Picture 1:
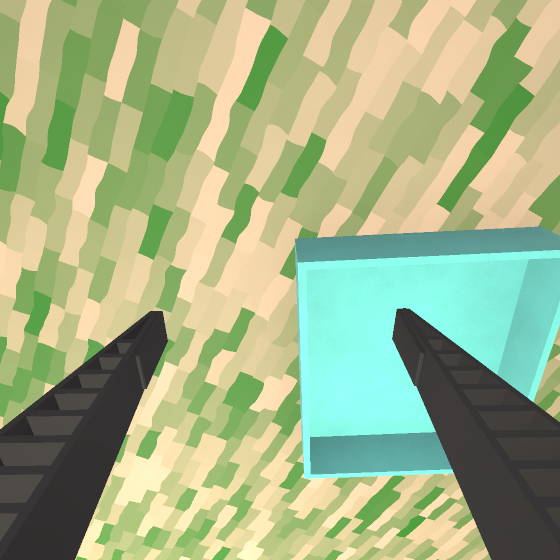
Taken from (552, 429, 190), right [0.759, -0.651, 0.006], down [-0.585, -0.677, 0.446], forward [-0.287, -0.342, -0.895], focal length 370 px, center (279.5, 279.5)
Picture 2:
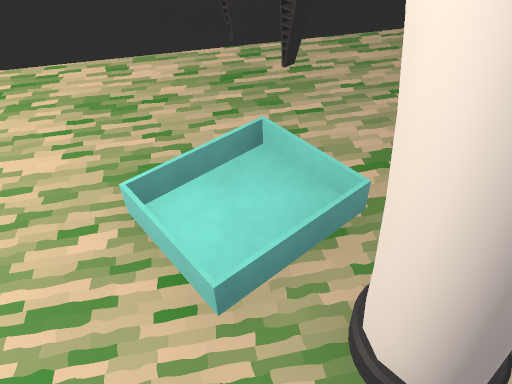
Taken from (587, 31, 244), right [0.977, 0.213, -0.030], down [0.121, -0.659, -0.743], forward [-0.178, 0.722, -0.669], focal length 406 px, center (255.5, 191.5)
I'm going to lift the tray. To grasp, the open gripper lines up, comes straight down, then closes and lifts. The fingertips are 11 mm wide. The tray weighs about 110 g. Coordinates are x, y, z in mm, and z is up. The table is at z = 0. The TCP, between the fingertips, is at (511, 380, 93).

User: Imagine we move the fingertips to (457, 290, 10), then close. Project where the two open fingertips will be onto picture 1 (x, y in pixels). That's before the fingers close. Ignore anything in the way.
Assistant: (250, 390) and (362, 389)

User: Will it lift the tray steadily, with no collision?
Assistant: Yes.

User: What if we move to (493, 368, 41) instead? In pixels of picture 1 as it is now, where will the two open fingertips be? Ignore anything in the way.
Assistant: (189, 301) and (343, 300)

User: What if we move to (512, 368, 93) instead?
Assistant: (195, 348) and (416, 345)

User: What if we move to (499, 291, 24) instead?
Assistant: (303, 370) and (427, 368)

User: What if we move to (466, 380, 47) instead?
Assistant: (127, 323) and (282, 322)

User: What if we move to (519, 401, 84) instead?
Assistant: (139, 253) and (371, 250)

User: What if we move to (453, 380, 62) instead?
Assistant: (95, 360) and (260, 358)

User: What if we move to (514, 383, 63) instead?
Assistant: (186, 273) and (373, 271)
